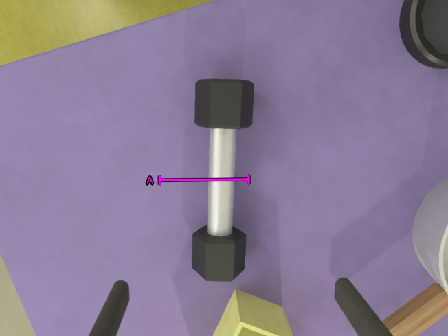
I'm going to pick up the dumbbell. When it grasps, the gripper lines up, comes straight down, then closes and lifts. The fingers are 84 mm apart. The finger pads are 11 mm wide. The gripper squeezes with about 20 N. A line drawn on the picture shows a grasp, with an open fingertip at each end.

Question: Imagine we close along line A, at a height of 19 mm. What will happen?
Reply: It's held firmly, and lifts cleanly.
